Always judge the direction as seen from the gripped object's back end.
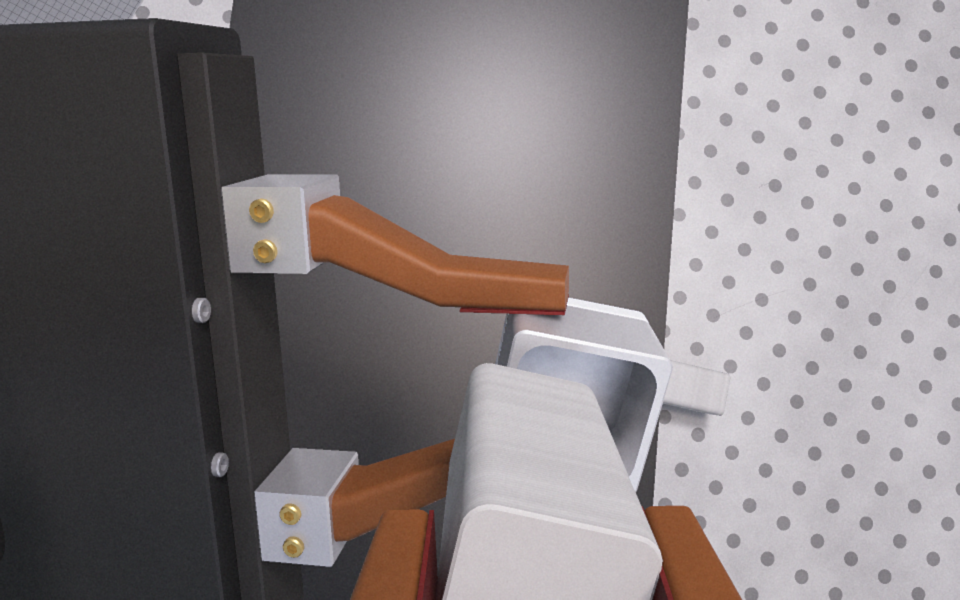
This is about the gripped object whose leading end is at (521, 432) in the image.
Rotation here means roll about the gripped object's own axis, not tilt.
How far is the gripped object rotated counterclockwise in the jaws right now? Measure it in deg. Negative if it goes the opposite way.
-15
